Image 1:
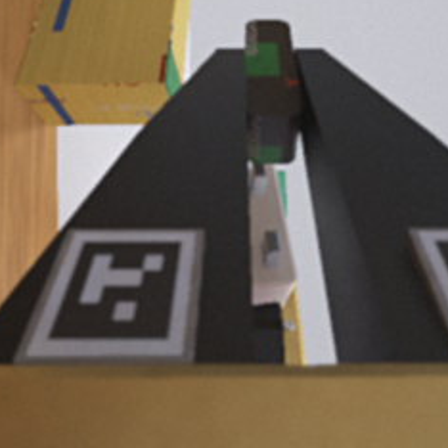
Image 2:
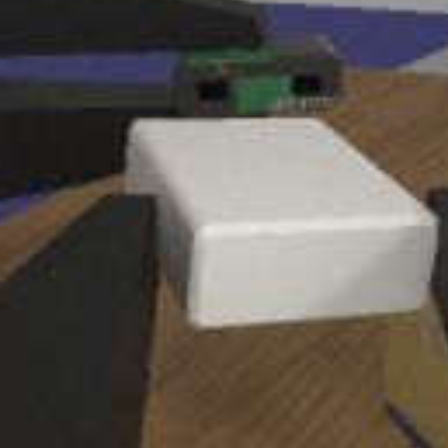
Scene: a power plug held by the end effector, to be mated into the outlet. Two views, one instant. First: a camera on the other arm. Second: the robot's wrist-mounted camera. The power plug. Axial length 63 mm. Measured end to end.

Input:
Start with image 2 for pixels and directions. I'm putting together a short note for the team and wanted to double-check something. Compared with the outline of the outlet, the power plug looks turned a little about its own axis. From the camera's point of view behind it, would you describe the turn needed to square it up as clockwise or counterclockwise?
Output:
Counterclockwise

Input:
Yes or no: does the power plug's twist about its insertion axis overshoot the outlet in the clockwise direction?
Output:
Yes
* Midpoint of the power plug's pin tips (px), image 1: (265, 202)
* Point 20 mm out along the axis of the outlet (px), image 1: (264, 153)
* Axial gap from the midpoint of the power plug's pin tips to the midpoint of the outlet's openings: 2.40 cm
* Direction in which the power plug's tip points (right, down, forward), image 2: [-0.30, -0.33, 0.90]
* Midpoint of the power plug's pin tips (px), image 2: (199, 126)
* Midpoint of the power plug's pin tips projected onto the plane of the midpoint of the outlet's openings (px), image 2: (197, 92)
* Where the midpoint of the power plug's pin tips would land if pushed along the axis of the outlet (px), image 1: (268, 149)
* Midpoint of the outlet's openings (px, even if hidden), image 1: (266, 109)
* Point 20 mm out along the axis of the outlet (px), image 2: (267, 115)

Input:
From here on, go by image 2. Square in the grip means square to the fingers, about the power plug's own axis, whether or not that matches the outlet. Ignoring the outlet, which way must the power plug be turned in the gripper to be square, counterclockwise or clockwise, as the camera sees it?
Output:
It must be turned counterclockwise in the gripper.

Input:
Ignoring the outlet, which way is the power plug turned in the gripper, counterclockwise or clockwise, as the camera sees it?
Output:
It's turned clockwise in the gripper.
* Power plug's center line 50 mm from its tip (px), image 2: (287, 233)
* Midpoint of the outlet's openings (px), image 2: (259, 88)

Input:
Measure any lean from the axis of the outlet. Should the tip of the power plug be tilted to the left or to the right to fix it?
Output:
The tip should be tilted to the right.

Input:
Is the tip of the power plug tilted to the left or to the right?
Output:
The tip is tilted to the left.

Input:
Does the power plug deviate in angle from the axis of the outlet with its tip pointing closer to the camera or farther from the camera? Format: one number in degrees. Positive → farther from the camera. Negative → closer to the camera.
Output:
-4

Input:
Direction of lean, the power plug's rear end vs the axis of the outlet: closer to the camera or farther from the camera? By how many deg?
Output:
Farther, 4°
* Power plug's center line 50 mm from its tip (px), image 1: (256, 248)
